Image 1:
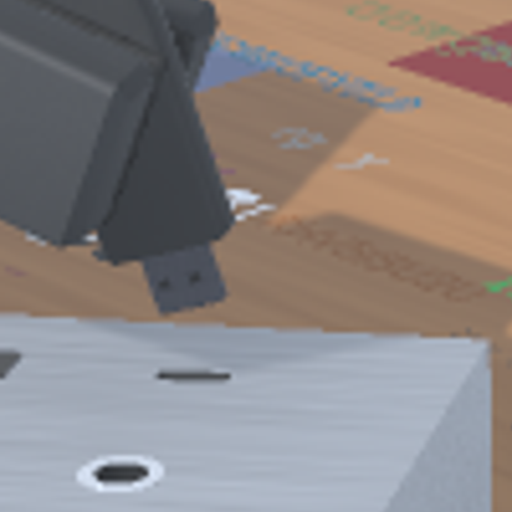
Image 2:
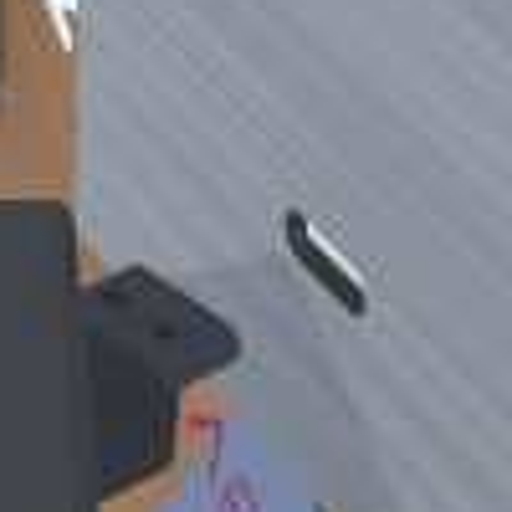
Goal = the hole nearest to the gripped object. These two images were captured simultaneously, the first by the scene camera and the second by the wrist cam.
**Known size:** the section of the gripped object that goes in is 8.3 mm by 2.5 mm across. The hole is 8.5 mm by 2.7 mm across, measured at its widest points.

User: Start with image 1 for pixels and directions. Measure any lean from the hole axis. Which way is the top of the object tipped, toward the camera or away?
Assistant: away
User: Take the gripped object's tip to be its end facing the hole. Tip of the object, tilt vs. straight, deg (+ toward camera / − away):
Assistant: 5°
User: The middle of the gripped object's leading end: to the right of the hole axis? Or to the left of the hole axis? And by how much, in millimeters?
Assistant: Right, 0.5 mm
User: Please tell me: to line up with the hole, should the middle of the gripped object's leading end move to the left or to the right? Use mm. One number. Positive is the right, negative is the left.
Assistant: -0.5
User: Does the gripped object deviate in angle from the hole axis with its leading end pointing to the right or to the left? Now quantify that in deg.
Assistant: Right, 16°
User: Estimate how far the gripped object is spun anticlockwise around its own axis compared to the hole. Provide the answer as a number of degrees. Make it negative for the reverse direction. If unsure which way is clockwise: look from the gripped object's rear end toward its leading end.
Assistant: -4
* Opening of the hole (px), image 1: [193, 376]
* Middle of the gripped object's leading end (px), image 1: [193, 305]
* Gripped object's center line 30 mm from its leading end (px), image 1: [100, 43]
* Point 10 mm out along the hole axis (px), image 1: [188, 288]
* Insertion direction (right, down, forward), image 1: [0.09, 0.85, 0.53]
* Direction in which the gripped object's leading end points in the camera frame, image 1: [0.36, 0.84, 0.41]
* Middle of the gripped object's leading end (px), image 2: [185, 311]
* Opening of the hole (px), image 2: [324, 262]
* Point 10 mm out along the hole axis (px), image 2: [146, 305]
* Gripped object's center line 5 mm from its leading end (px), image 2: [112, 347]
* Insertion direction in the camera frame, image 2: [0.93, -0.24, 0.30]
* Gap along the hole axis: 7.7 mm
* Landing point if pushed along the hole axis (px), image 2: [321, 278]
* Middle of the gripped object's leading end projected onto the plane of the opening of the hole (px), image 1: [197, 372]
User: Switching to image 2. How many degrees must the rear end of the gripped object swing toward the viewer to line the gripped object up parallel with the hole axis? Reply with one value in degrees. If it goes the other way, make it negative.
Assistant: -14
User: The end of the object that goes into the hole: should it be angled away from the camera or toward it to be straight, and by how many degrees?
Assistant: Toward the camera, 14°
